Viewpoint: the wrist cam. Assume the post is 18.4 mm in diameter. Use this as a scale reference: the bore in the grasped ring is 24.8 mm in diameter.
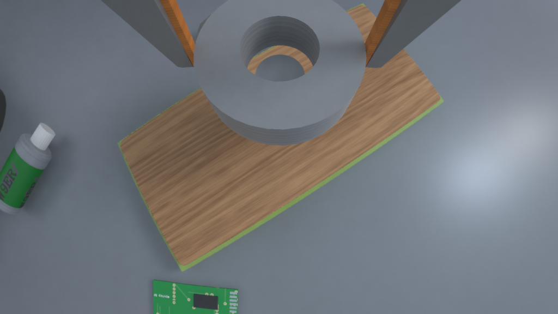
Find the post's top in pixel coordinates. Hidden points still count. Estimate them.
(280, 75)
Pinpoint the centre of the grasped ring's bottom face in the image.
(280, 73)
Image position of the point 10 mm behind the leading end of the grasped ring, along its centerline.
(279, 59)
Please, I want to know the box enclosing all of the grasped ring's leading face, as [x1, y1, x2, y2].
[207, 16, 354, 145]
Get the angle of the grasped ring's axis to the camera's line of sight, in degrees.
28
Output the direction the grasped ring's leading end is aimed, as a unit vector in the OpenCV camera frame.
[0.02, 0.20, 0.98]
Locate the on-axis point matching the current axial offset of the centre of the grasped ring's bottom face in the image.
(279, 72)
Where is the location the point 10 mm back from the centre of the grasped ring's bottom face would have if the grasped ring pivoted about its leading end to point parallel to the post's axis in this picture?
(279, 59)
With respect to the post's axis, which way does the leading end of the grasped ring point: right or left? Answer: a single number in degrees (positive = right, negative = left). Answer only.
0
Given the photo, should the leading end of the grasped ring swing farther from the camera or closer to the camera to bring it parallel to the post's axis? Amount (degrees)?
0°
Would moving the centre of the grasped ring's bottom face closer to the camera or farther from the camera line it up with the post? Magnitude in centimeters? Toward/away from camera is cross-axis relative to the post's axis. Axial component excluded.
0.0 cm
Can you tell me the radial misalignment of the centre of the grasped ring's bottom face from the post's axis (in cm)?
0.0
